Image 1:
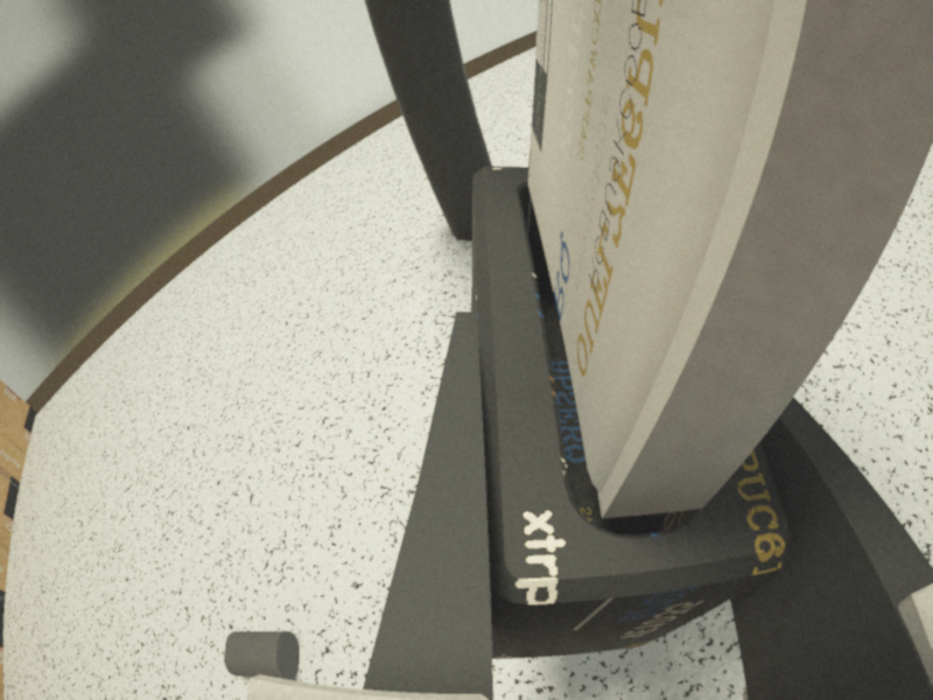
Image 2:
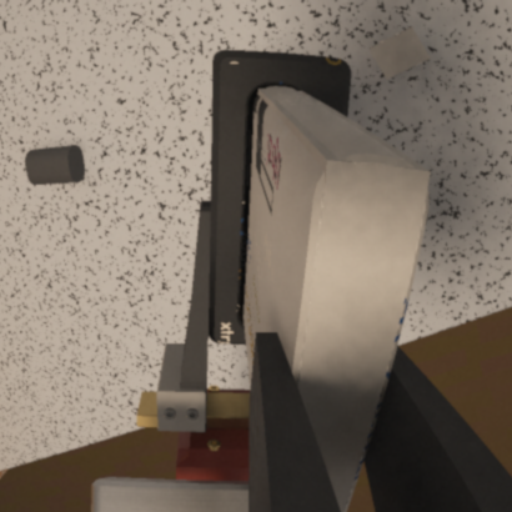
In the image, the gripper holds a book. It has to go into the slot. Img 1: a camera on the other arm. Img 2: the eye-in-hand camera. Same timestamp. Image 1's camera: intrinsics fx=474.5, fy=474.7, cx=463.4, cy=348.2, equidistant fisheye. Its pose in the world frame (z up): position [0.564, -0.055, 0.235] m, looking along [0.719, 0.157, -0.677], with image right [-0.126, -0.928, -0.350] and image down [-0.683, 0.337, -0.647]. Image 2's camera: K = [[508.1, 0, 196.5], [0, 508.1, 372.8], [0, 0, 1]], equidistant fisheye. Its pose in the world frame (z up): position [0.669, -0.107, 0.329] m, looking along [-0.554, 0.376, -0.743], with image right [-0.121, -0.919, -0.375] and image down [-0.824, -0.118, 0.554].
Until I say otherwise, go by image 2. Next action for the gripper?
Move the book 0.8 mm left. Then slide it straight in.
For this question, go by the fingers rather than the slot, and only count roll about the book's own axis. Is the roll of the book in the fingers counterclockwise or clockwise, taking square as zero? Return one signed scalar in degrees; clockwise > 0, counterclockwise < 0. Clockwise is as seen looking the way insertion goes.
0
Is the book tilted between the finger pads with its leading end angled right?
yes
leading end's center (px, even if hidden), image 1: (592, 280)
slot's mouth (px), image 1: (587, 291)
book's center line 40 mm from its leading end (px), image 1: (634, 31)
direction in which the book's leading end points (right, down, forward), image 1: [0.00, 0.69, 0.72]
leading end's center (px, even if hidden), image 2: (272, 218)
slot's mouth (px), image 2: (269, 218)
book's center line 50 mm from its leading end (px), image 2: (295, 295)
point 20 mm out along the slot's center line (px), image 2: (277, 242)
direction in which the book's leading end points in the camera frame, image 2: [0.03, -0.60, 0.80]
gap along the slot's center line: 1.8 mm
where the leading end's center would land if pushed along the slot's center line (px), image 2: (271, 216)
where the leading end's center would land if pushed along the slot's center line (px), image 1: (590, 289)
